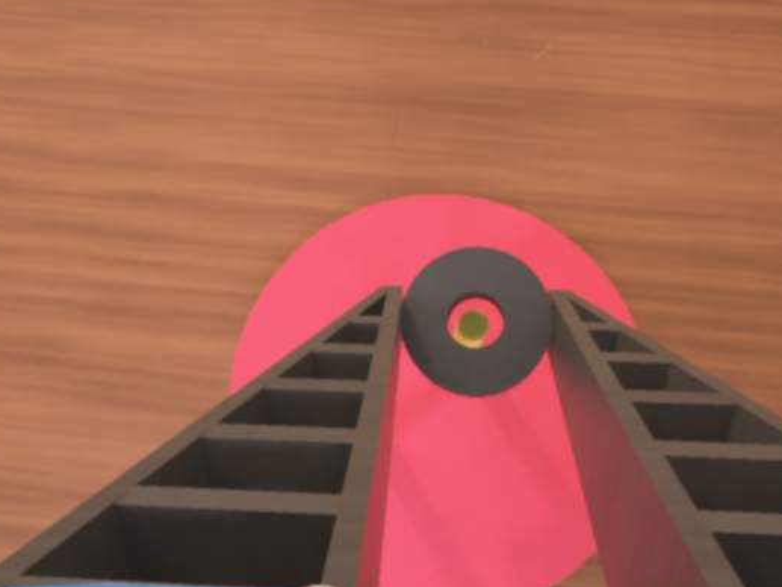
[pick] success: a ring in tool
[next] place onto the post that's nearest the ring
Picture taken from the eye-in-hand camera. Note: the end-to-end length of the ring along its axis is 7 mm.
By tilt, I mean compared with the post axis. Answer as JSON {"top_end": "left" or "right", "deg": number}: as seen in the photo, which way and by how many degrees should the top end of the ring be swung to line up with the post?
{"top_end": "right", "deg": 5}

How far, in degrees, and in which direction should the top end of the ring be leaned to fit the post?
5° to the right

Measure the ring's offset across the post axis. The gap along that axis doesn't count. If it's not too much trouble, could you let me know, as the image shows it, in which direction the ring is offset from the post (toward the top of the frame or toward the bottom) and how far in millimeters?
Toward the bottom of the frame, 1 mm

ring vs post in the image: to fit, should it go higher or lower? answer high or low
high
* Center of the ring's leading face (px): (475, 325)
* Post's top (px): (473, 324)
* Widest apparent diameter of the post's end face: 23 px
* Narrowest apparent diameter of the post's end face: 23 px
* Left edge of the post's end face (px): (462, 324)
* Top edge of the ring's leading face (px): (474, 255)
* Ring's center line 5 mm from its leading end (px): (475, 321)
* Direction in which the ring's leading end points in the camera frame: [0.14, 0.17, 0.98]
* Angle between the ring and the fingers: 35°
